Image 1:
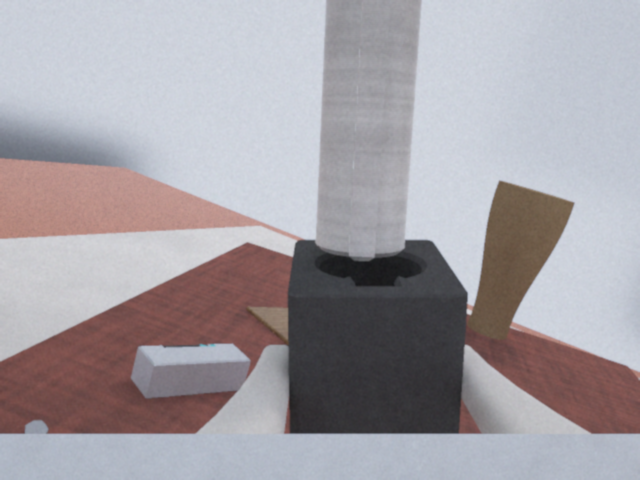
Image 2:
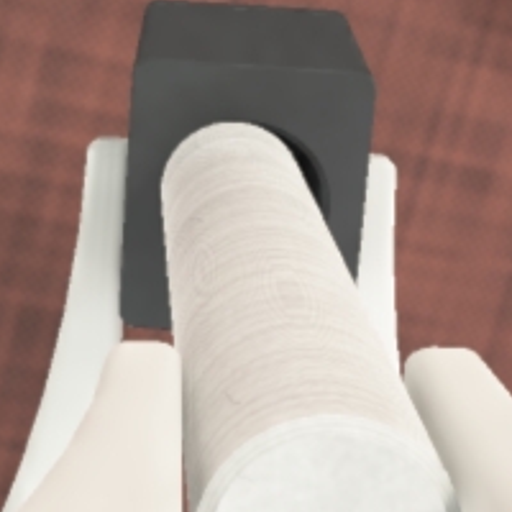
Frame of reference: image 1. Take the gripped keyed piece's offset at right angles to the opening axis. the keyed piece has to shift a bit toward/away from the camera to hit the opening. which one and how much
toward, 2.5 mm

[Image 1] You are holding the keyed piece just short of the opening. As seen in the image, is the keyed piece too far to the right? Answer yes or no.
No

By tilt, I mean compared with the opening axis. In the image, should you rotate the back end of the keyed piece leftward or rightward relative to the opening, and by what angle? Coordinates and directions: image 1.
Leftward, 2°

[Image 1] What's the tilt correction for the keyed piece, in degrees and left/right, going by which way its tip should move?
2° right

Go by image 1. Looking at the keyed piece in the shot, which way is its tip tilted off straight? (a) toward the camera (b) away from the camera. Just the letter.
a
